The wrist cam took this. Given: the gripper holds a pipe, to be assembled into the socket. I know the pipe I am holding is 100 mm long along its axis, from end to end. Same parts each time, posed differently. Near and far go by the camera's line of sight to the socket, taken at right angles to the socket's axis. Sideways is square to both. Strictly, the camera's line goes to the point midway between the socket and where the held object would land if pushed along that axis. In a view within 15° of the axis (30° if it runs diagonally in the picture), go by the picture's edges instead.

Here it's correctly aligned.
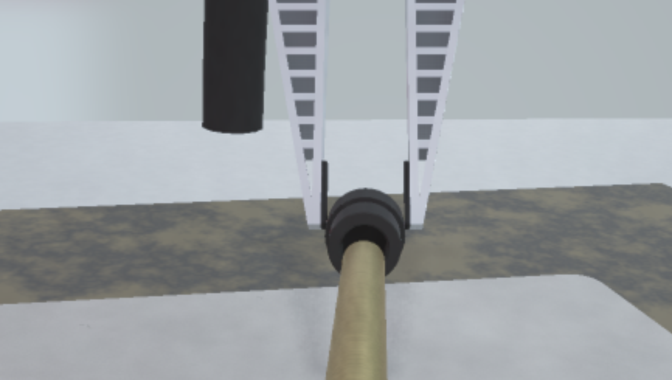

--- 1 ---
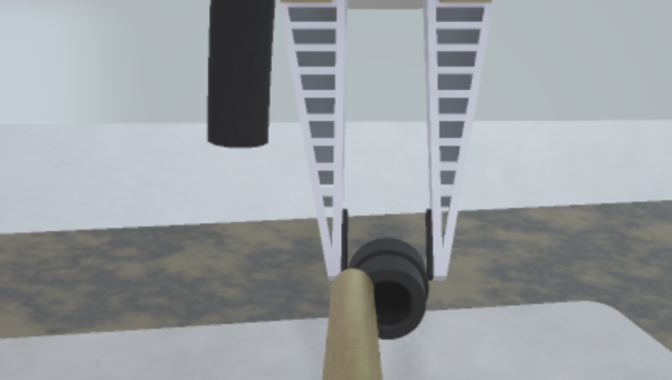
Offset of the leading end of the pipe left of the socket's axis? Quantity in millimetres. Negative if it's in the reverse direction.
9.6

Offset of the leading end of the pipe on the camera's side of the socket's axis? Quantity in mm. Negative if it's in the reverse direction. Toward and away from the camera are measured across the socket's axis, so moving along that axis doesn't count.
5.0
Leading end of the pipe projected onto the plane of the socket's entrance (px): (352,286)
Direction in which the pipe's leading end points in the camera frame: [-0.03, -0.12, 0.99]
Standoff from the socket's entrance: 2.3 mm

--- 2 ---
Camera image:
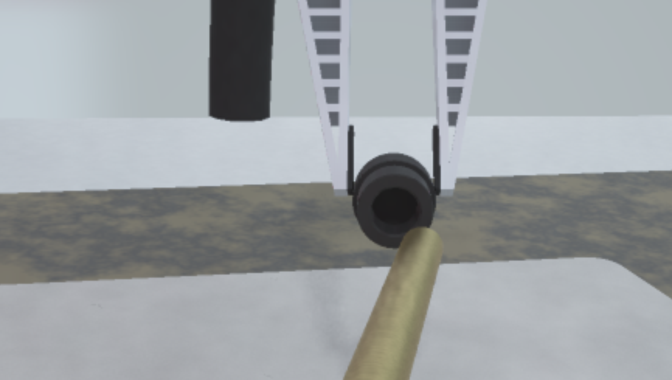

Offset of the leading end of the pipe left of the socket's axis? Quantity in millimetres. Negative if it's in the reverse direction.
-5.7

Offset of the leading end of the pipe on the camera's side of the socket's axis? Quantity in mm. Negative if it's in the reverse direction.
-8.7
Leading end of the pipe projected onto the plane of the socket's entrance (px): (421,240)
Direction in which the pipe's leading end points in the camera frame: [0.17, -0.26, 0.95]

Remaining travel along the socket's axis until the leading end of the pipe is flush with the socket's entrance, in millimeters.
Unclear from nearly end-on: about 0 to 22 mm. A look from the side would help.

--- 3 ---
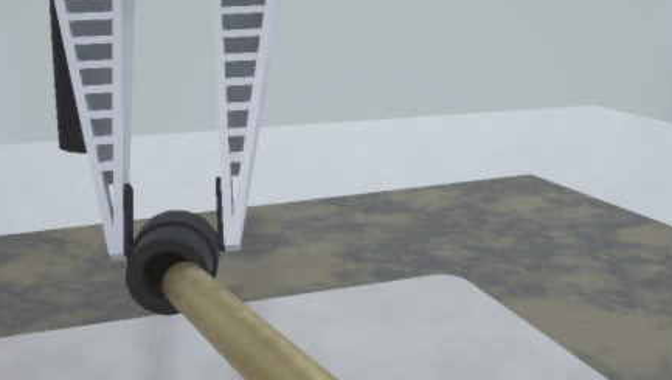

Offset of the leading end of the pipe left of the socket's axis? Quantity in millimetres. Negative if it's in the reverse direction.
-4.3
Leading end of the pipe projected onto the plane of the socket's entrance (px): (185,278)
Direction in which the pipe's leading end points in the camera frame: [-0.50, -0.16, 0.85]
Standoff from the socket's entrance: 3.2 mm

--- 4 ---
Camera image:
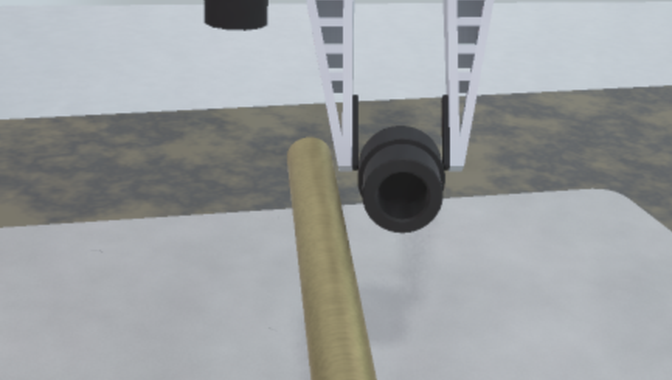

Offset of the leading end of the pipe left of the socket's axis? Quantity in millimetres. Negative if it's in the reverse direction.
24.1

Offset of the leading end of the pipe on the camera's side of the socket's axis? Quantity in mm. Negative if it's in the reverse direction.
9.4
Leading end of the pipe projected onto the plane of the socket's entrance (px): (309,154)
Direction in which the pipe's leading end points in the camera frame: [-0.15, -0.54, 0.83]
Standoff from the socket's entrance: 1.6 mm

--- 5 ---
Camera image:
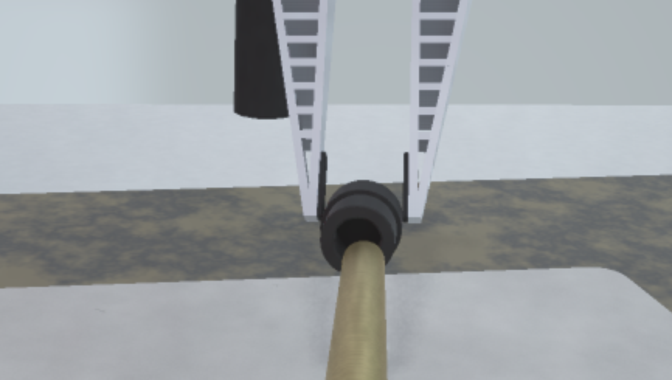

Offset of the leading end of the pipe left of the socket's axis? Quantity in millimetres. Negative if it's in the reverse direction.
-2.9

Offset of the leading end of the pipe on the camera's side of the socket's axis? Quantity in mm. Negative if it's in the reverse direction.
-2.1
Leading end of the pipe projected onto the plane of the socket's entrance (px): (365,251)
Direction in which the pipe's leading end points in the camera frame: [0.00, -0.21, 0.98]
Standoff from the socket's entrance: 7.8 mm

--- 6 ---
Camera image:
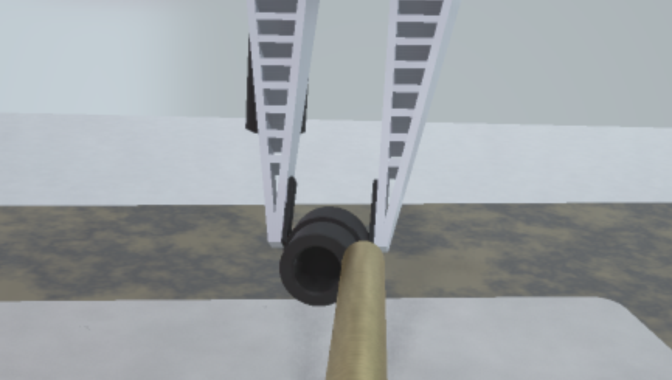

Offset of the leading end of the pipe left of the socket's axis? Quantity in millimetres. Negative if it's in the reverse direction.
-10.1

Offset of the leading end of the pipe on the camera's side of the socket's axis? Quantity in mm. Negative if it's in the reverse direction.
8.1
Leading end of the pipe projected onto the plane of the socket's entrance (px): (363,260)
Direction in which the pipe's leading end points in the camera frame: [0.00, -0.21, 0.98]
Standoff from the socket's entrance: 0.7 mm

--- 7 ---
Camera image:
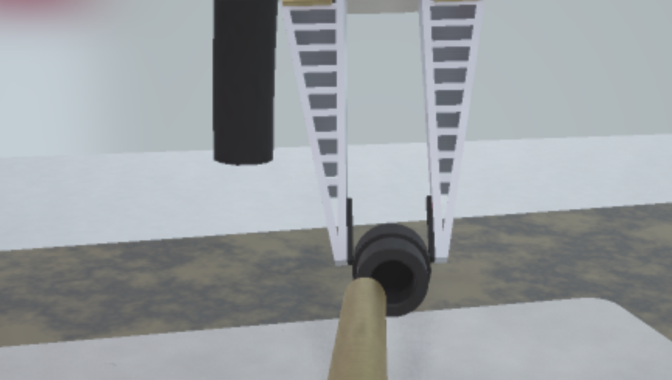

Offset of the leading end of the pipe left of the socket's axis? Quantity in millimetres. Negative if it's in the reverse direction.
7.6

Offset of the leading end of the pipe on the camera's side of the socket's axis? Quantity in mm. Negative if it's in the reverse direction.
0.6
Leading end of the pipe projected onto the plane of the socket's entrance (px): (365,281)
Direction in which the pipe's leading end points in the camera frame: [0.00, -0.09, 1.00]
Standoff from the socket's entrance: 14.3 mm
